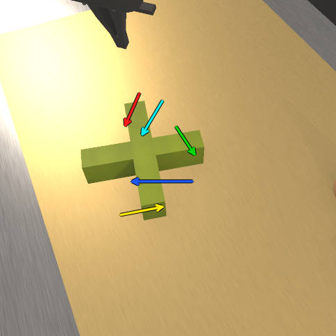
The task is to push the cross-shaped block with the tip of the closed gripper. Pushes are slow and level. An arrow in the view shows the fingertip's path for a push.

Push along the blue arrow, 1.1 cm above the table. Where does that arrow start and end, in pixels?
From [192, 181] to [132, 181]

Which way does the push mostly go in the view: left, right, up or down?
left

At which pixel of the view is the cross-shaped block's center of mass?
[144, 156]

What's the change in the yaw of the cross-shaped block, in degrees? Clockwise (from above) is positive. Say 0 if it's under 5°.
31
